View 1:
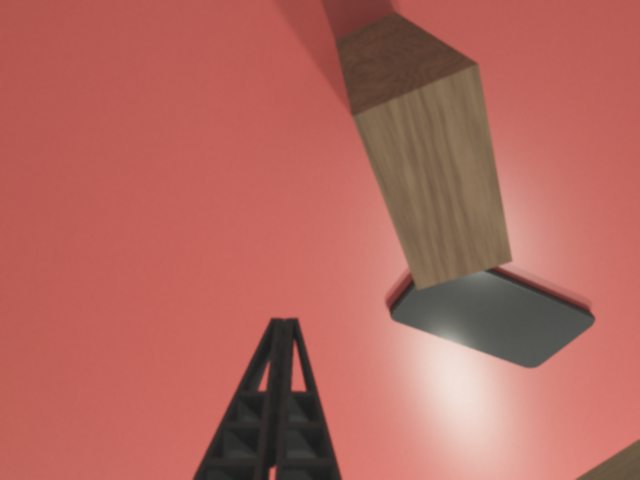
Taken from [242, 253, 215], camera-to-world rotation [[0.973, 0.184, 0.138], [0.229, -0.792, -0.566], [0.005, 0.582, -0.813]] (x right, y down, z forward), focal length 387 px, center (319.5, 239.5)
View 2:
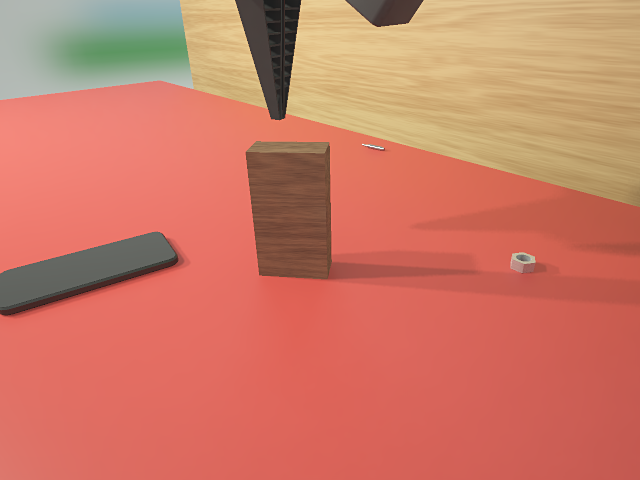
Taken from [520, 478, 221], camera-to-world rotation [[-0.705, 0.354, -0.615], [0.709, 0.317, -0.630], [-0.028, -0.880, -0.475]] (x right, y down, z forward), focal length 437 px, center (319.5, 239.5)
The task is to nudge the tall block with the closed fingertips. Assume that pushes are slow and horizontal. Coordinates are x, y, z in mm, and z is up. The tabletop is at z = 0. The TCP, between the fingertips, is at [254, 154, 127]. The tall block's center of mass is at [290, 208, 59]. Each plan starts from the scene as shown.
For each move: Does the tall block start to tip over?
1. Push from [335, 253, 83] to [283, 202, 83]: Yes.
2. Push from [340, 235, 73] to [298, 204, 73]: Yes.
